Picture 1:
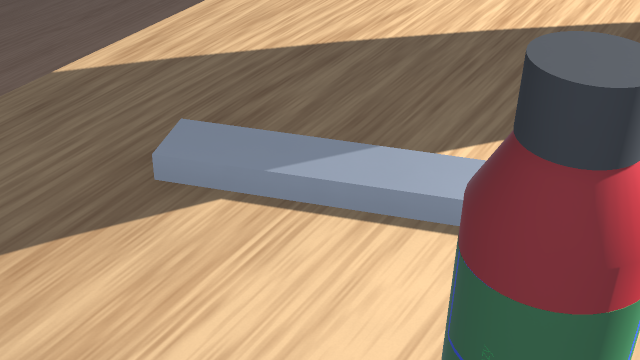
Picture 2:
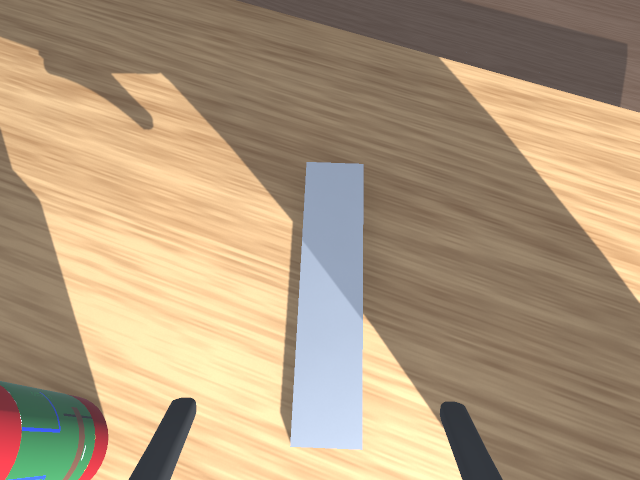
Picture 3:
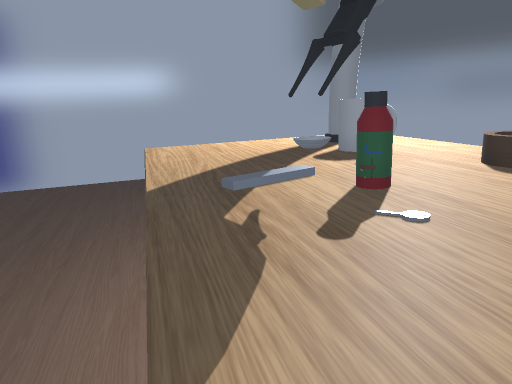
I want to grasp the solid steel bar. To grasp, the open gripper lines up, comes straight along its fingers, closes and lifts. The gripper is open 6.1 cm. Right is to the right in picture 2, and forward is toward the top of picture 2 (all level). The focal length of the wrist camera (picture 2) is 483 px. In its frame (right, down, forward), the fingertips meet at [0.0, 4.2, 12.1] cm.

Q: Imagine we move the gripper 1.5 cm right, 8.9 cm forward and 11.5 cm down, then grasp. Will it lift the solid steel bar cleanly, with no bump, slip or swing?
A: Yes.

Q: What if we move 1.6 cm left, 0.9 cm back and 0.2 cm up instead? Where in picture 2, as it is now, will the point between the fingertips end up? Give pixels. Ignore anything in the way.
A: [249, 448]

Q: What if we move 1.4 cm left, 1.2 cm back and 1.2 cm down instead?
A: [263, 458]

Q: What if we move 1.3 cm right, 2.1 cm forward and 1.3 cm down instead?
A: [361, 336]

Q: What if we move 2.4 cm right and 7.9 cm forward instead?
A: [394, 141]

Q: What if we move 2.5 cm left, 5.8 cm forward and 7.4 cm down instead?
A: [261, 280]

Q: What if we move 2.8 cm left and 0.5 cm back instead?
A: [205, 431]

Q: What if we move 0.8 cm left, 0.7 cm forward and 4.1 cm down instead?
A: [295, 393]

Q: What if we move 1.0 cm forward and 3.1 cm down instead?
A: [318, 382]
